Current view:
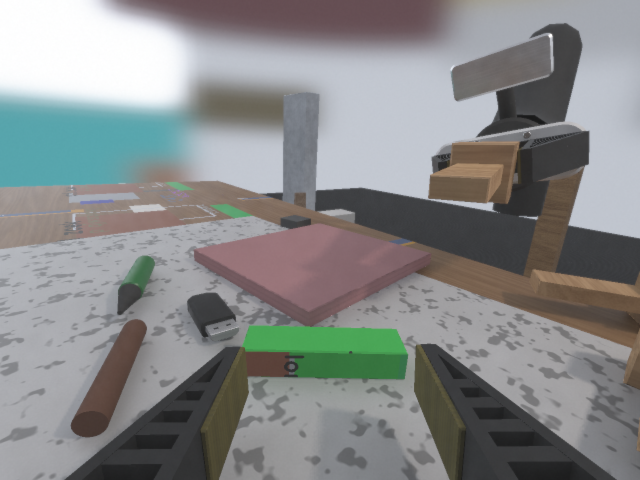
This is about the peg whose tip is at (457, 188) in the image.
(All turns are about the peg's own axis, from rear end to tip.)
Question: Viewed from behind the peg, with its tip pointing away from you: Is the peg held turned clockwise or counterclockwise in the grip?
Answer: Counterclockwise
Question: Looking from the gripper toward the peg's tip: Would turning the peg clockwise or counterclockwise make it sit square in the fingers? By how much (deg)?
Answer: 10° clockwise
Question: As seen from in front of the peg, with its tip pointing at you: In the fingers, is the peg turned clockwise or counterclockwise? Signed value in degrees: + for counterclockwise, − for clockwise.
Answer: -10
